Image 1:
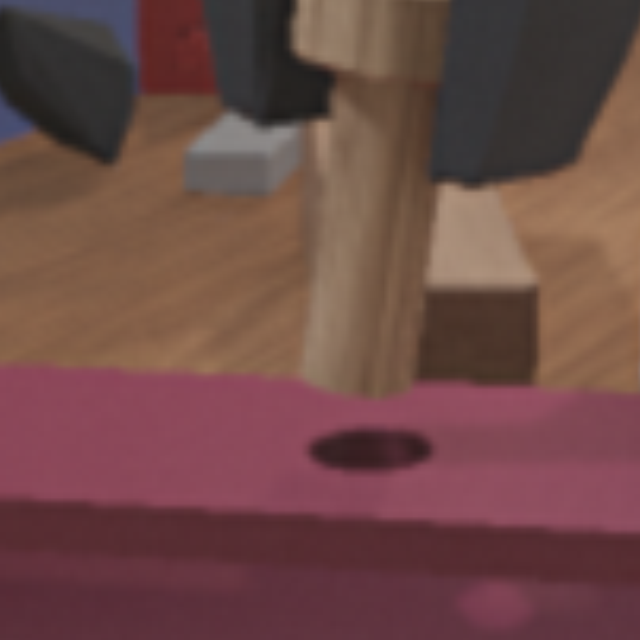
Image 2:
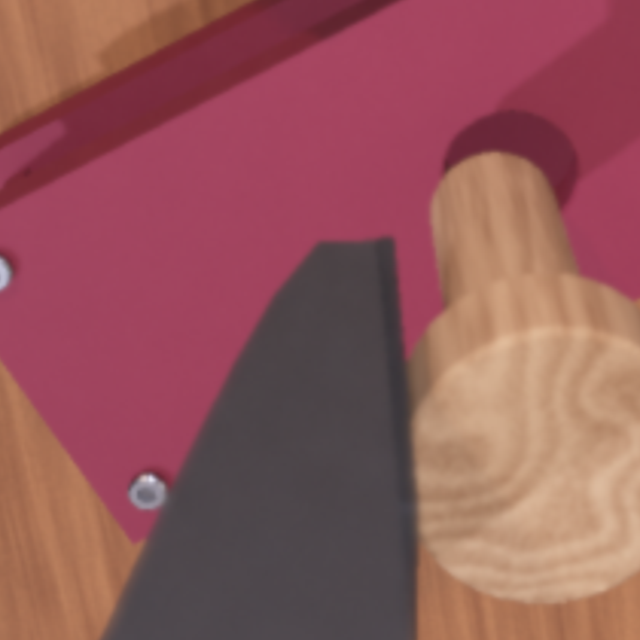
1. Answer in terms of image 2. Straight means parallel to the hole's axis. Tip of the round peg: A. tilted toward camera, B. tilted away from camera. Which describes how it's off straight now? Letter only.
B

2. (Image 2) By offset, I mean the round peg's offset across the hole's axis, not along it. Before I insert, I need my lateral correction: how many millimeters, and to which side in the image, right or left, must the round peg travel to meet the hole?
1.8 mm, right

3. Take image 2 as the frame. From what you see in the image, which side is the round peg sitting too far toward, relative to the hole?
The left

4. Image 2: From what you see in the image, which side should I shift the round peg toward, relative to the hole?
The right

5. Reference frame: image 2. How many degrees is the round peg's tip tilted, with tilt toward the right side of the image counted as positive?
-5°

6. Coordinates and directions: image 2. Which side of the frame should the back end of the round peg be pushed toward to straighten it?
Left
